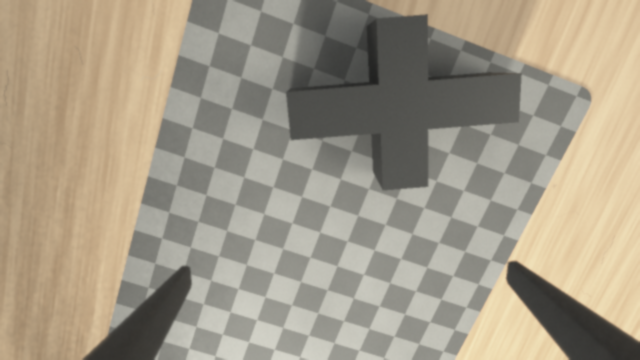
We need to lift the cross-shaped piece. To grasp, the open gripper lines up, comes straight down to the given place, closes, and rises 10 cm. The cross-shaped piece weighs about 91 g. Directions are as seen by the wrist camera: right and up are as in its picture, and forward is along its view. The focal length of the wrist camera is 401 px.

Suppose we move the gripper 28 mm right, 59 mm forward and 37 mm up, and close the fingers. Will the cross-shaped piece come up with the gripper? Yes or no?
Yes

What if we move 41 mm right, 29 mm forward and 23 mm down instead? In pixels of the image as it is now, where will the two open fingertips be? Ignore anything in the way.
(325, 318) and (580, 313)

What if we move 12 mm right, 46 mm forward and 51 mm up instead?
(256, 129) and (485, 126)

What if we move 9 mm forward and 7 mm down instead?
(200, 289) and (493, 285)

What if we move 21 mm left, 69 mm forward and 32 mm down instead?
(194, 307) and (396, 304)
